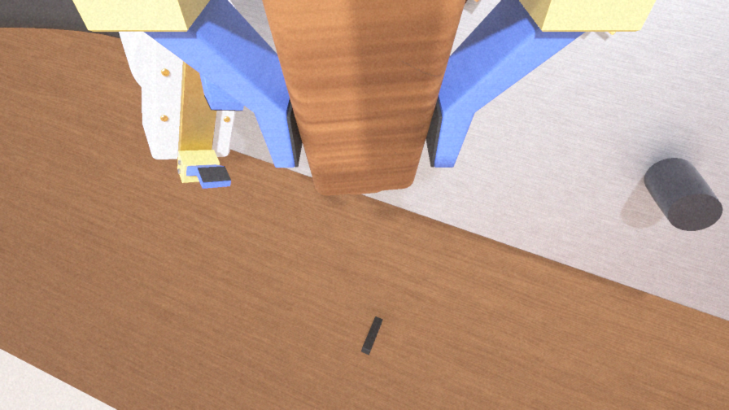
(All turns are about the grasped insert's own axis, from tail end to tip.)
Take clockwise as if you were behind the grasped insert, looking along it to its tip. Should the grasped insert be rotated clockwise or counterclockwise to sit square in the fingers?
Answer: Clockwise

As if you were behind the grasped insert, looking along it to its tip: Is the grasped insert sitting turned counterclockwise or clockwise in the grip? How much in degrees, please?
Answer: Counterclockwise, 6°

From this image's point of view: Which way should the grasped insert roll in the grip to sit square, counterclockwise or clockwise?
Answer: Clockwise
